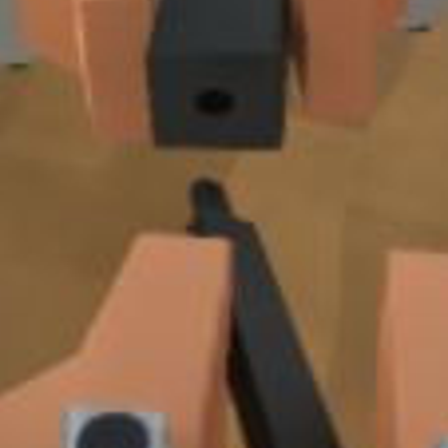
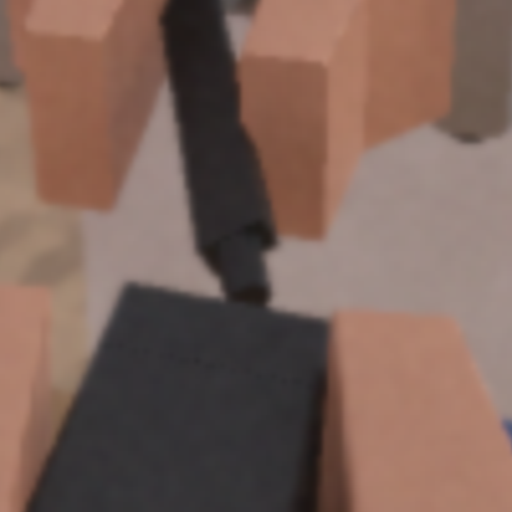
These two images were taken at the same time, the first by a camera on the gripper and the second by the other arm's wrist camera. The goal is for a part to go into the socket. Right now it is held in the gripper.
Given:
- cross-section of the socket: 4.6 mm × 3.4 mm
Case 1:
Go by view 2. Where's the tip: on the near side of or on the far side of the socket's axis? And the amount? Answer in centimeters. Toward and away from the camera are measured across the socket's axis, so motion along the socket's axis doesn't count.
Far side, 0.23 cm
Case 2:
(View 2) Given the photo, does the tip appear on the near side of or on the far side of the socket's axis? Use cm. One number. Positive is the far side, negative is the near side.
0.23
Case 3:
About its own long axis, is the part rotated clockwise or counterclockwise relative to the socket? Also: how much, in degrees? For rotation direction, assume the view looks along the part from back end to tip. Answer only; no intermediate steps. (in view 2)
Clockwise, 31 degrees
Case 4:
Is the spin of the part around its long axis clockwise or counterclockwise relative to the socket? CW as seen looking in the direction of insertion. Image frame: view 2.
Clockwise
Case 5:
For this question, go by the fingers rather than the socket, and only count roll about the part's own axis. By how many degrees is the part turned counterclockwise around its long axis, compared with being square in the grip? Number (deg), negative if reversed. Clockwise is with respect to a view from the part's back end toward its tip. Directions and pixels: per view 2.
-27
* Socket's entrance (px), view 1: (214,102)
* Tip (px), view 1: (206,191)
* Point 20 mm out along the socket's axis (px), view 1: (192,227)
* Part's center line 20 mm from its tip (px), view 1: (252,326)
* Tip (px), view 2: (248,300)
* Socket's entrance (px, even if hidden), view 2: (223,379)
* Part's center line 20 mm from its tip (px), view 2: (218,150)
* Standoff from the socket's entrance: 1.22 cm
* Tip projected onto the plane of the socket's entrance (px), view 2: (217,404)
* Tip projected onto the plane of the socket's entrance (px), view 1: (218,118)
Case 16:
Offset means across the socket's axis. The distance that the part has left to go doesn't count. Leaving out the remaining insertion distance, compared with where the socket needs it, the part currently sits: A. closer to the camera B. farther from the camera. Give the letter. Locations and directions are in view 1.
B
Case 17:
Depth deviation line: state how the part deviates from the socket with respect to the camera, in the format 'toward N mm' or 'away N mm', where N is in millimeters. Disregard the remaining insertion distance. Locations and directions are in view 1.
away 2.2 mm
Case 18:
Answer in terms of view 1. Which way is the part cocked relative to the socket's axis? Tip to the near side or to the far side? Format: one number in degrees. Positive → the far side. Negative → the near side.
8
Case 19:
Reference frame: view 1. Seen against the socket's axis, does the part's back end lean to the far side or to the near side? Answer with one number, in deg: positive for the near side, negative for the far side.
8
